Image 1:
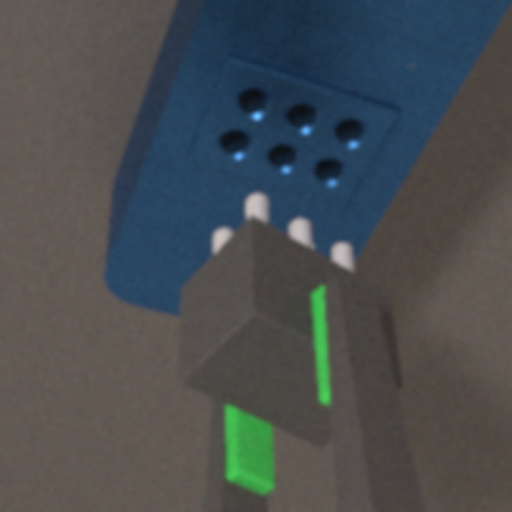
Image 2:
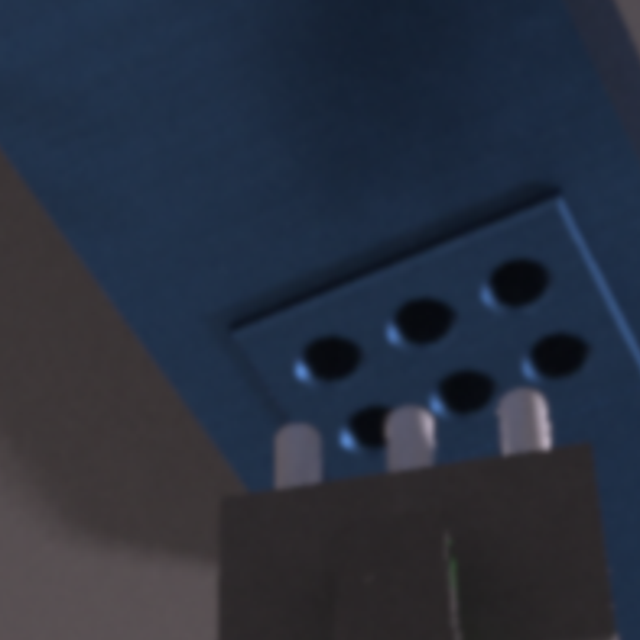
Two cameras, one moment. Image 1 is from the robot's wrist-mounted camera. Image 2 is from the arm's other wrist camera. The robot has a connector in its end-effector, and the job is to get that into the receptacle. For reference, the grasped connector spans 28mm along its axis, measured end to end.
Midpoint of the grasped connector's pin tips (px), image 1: [283, 244]
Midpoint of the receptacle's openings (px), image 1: [291, 138]
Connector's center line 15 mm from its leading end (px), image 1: [287, 316]
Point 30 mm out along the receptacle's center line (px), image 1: [300, 271]
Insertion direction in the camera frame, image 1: [-0.01, -0.78, 0.63]
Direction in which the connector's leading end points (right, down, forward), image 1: [-0.01, -0.78, 0.62]
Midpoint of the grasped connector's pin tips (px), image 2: [418, 465]
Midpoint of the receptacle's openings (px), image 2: [444, 361]
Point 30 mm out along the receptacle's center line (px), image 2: [464, 633]
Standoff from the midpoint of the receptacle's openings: 18 mm
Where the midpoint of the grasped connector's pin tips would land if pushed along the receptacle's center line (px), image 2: [408, 309]
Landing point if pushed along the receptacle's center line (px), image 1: [279, 168]
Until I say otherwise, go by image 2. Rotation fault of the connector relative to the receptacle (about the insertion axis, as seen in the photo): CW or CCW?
CW
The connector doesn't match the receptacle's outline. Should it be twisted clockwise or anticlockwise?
anticlockwise
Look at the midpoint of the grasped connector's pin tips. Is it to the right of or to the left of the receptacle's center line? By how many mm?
3 mm left
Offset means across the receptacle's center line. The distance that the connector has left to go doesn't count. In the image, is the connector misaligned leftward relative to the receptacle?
Yes
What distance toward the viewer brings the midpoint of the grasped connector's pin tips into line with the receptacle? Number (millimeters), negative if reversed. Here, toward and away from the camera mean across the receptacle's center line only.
-5
